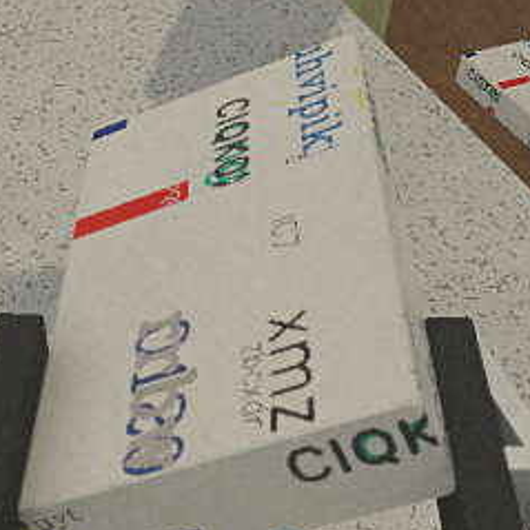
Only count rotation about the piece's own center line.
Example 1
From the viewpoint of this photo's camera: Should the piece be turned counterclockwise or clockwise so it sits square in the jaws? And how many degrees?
Clockwise, 23°
